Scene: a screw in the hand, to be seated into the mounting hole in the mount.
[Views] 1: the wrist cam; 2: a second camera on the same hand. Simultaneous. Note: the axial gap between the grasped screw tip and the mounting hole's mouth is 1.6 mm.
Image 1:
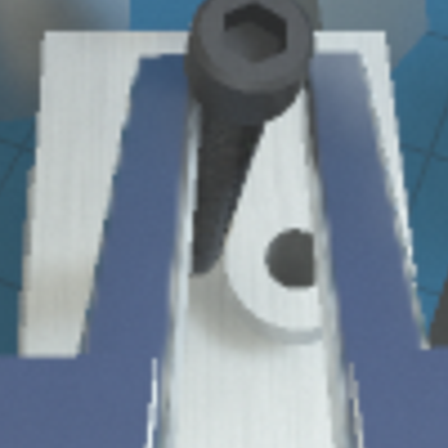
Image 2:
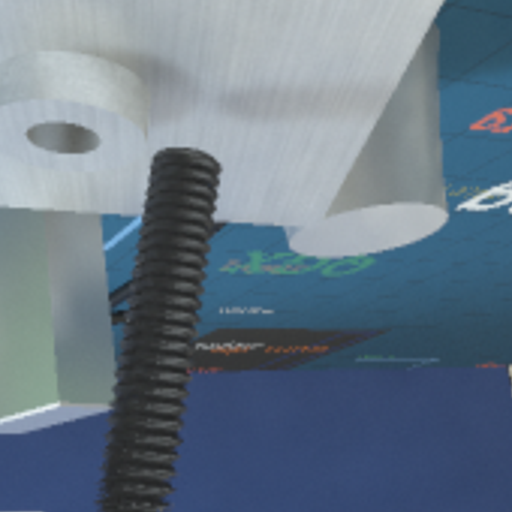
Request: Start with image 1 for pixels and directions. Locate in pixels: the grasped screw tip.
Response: [190, 248]
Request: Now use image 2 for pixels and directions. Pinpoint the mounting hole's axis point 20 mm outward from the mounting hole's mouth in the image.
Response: [48, 278]
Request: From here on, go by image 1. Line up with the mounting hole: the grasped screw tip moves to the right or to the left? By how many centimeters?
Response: right, 1.7 cm
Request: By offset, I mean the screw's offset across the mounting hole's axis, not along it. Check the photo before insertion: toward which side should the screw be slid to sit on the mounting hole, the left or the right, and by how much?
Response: The right, 17 mm
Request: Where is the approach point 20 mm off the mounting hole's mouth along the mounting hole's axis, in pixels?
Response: [307, 205]
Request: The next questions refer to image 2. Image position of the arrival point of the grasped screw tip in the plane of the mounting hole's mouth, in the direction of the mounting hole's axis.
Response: [187, 151]
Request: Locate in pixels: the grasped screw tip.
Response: [187, 161]
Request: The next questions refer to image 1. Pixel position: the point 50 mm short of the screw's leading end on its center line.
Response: [234, 100]
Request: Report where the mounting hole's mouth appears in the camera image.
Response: [296, 259]
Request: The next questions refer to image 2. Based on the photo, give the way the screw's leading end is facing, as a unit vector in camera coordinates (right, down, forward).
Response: [0.17, -0.92, 0.36]
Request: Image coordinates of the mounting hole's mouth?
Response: [63, 138]
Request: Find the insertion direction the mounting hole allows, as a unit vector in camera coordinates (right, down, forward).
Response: [0.08, -0.93, 0.35]
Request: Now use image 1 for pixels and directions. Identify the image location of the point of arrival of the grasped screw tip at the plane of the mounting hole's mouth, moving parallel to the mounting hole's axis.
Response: [190, 252]
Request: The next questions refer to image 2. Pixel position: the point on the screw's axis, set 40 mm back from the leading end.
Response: [140, 456]
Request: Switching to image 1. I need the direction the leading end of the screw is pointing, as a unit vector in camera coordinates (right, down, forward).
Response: [-0.16, 0.61, 0.78]
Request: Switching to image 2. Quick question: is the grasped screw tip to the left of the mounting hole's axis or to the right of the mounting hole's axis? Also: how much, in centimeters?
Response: right, 1.7 cm
